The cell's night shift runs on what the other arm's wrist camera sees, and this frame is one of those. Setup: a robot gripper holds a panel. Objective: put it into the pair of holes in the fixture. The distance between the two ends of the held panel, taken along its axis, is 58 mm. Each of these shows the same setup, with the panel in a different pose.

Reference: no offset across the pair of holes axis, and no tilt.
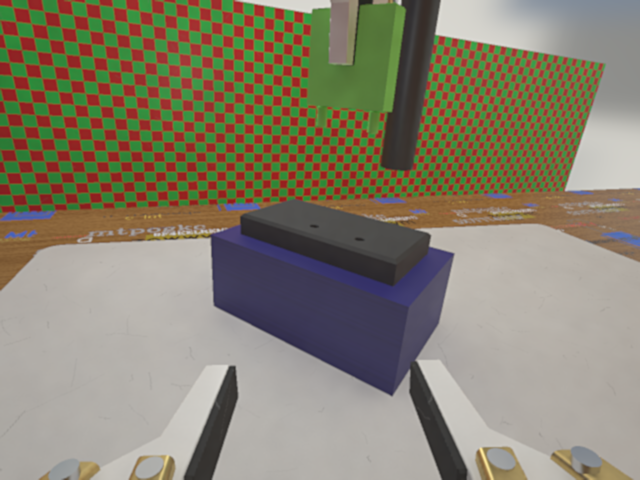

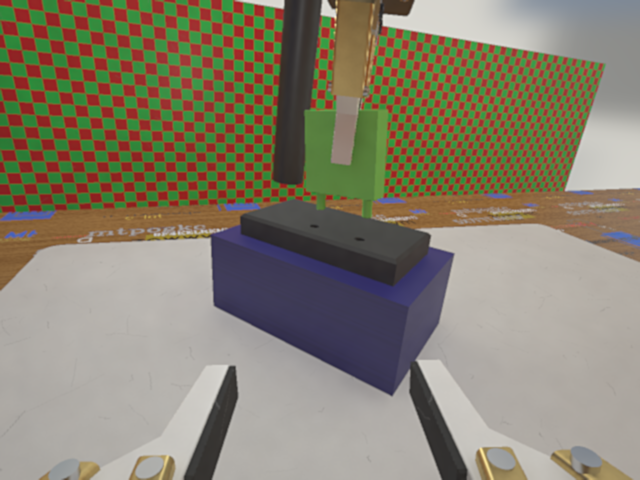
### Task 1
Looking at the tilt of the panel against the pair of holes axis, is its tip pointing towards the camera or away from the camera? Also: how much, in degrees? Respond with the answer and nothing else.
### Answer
towards, 1.9 degrees
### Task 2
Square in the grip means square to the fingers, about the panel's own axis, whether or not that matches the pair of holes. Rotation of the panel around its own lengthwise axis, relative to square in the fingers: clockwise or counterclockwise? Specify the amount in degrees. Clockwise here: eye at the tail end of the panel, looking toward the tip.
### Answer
clockwise, 27.6 degrees
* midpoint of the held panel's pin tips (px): (342,213)
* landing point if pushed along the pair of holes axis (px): (340,233)
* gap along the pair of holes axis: 12.8 mm

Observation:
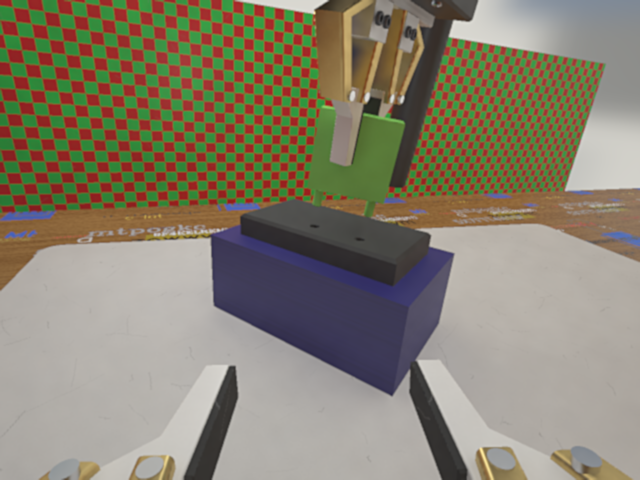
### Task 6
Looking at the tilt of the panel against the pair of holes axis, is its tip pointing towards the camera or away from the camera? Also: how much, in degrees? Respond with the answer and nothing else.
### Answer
away, 4.3 degrees
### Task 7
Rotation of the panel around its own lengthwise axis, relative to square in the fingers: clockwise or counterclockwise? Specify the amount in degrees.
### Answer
counterclockwise, 27.2 degrees
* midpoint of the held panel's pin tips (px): (342,210)
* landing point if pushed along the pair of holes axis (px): (340,228)
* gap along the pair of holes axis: 11.6 mm

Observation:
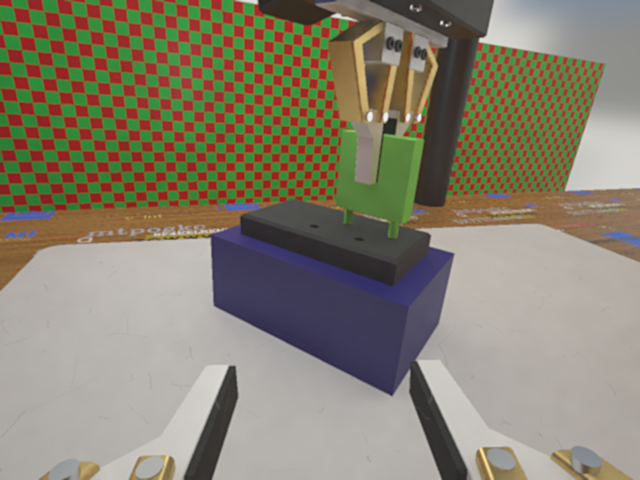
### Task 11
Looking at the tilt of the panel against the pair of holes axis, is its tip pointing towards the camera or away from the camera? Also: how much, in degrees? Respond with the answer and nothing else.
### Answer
0.0 degrees
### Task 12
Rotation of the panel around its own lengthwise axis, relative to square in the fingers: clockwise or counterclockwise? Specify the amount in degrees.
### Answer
counterclockwise, 0.8 degrees
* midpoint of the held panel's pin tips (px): (369,230)
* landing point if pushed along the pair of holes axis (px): (369,232)
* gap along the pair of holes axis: 1.1 mm

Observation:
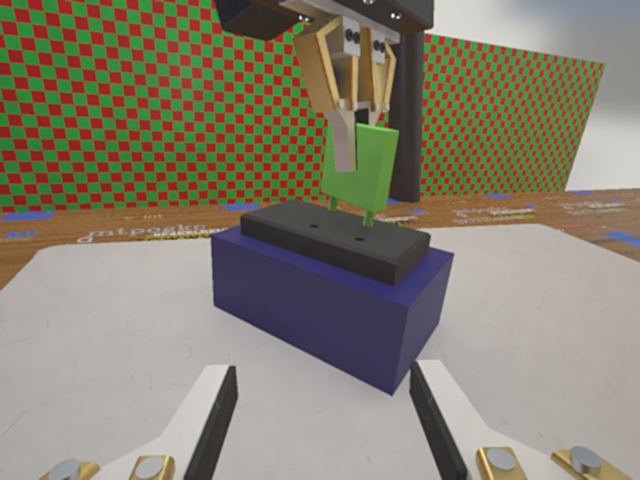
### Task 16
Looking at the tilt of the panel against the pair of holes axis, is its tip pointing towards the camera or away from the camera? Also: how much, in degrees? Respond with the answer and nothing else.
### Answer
away, 0.8 degrees
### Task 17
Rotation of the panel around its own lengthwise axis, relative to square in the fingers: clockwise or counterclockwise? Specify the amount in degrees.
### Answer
clockwise, 15.7 degrees
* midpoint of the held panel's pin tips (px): (349,217)
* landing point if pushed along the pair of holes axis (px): (348,224)
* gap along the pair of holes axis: 4.8 mm

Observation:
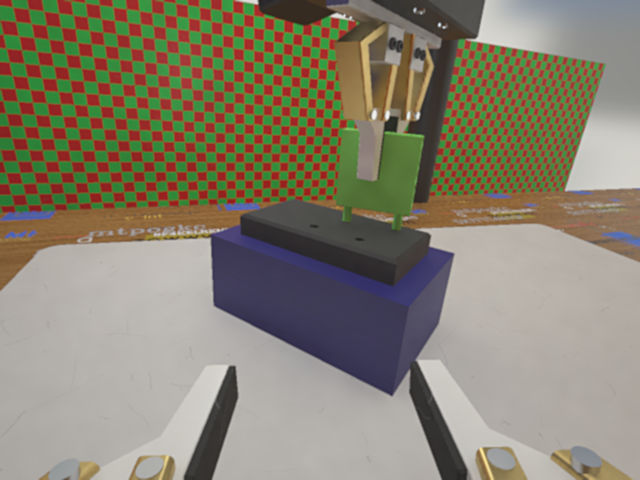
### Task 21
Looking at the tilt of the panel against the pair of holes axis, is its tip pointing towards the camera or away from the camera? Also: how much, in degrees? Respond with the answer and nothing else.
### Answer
0.0 degrees
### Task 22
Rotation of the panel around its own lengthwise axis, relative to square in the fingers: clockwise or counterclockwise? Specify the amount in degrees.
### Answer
counterclockwise, 17.5 degrees
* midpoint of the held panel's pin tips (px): (370,225)
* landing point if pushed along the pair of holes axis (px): (370,228)
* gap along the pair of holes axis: 1.8 mm
